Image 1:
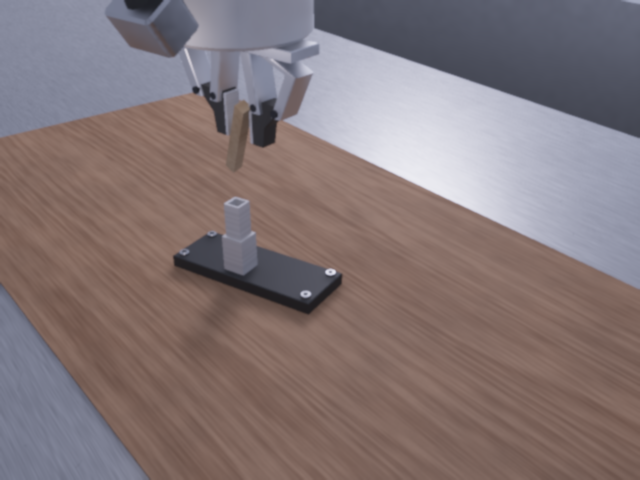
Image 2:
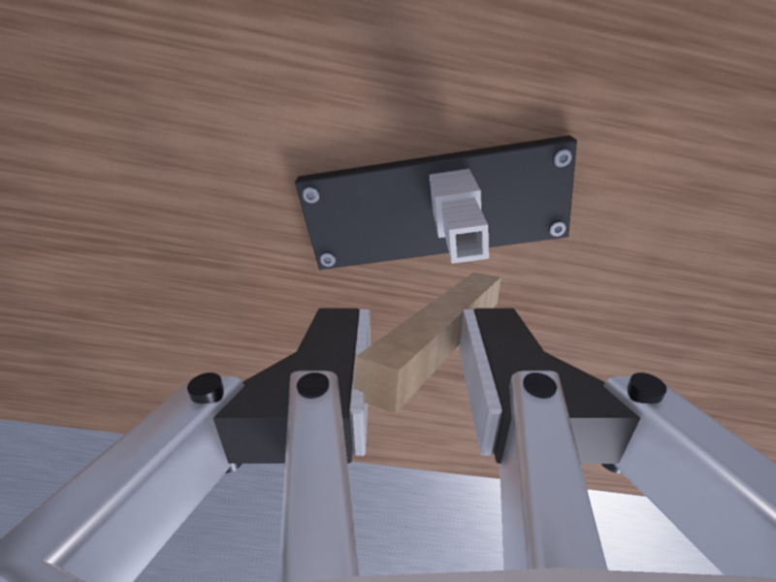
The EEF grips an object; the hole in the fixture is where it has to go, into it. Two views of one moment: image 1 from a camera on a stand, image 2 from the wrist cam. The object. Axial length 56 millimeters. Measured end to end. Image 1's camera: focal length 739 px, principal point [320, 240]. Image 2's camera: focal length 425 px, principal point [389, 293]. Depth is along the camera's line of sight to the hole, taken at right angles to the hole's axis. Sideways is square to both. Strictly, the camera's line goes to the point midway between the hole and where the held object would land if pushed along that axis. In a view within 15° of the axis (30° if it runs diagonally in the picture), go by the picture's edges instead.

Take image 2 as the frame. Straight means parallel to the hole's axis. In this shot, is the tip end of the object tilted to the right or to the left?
It's tilted to the right.
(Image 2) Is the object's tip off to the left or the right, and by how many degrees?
The right, 19.8°
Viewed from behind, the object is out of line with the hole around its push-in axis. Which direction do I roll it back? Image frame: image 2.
Counterclockwise
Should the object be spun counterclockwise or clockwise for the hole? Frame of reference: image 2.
Counterclockwise
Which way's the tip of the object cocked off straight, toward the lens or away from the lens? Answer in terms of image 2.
Away
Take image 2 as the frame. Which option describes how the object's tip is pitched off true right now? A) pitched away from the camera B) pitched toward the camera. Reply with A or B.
A
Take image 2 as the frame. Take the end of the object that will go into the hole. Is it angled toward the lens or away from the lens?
Away from the lens
